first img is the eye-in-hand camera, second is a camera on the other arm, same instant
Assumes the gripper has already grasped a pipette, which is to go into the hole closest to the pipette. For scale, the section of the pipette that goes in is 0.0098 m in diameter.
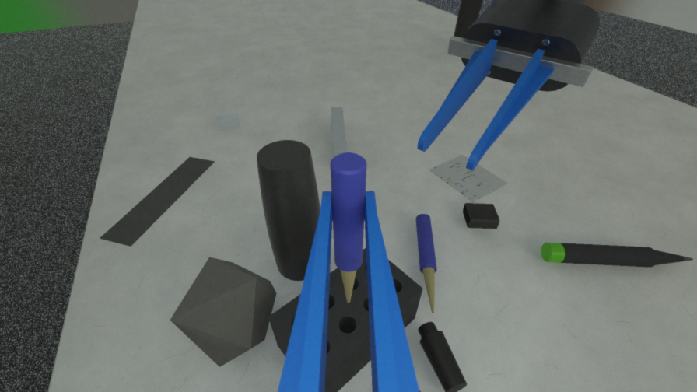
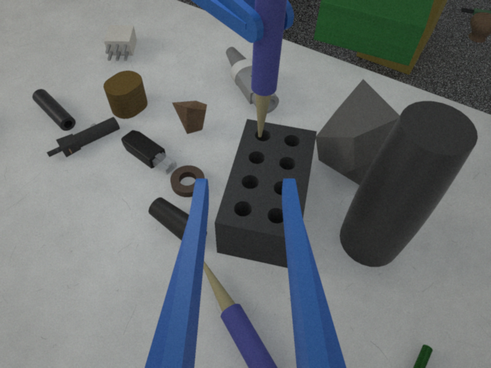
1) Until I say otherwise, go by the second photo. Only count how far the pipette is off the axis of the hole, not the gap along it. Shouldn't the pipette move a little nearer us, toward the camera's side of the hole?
No

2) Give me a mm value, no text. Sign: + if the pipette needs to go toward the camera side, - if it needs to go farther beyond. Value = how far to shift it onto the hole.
-2.0

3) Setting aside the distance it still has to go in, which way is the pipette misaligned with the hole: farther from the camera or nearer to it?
Nearer

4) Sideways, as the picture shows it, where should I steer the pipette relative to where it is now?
Further left
